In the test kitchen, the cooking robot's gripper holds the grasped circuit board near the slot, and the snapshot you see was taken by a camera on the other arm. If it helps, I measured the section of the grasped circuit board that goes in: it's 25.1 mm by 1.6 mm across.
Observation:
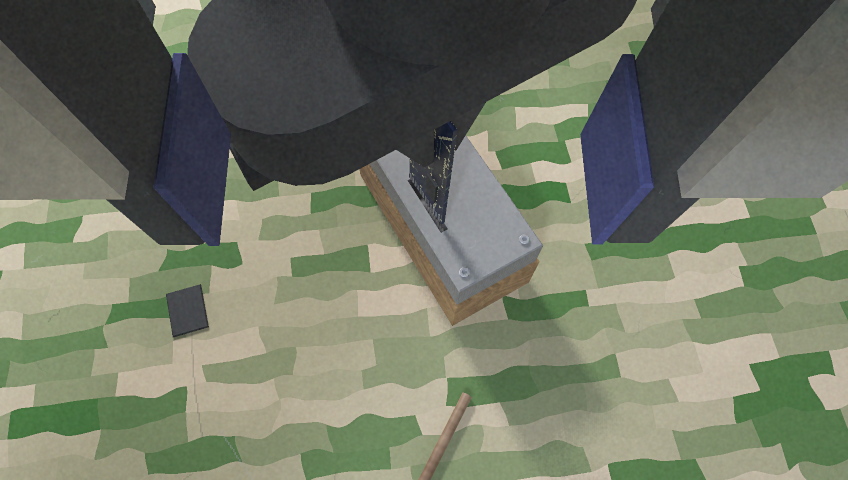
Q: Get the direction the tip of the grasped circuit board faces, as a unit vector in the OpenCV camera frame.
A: [-0.04, 0.47, 0.88]
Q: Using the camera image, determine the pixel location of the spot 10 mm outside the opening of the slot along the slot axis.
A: (427, 192)
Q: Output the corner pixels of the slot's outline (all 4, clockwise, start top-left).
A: (407, 180), (414, 176), (448, 229), (440, 232)
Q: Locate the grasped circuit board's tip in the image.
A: (426, 199)
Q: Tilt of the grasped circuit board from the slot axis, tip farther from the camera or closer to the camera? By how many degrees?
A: 5.5° closer
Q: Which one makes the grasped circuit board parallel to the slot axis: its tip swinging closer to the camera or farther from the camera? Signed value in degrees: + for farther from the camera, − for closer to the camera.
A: 5.5
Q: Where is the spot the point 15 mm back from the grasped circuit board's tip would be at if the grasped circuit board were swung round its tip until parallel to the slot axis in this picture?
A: (427, 182)
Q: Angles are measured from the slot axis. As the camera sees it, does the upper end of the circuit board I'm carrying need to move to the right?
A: No
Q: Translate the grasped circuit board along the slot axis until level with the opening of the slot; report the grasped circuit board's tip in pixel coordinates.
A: (426, 202)
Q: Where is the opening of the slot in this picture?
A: (427, 204)
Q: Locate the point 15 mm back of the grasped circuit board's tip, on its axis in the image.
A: (428, 178)
